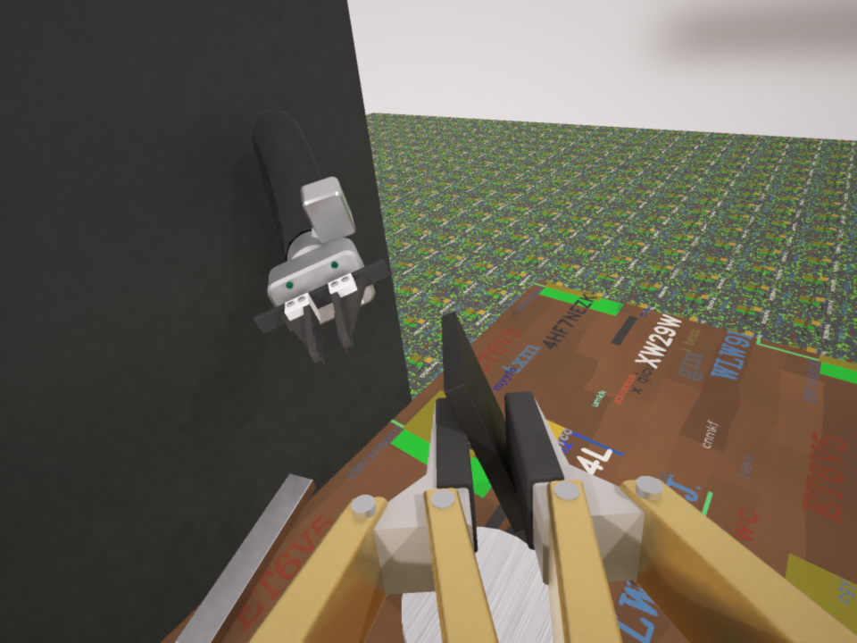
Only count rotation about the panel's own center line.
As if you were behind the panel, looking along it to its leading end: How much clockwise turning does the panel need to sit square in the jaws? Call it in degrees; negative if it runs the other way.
20
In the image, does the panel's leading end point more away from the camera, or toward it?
away
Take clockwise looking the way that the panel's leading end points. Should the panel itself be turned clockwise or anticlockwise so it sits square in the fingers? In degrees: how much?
clockwise, 20 degrees
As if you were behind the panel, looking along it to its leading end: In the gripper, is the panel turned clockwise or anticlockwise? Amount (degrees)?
anticlockwise, 20 degrees
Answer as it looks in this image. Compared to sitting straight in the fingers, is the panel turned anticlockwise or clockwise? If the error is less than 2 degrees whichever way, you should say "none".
anticlockwise
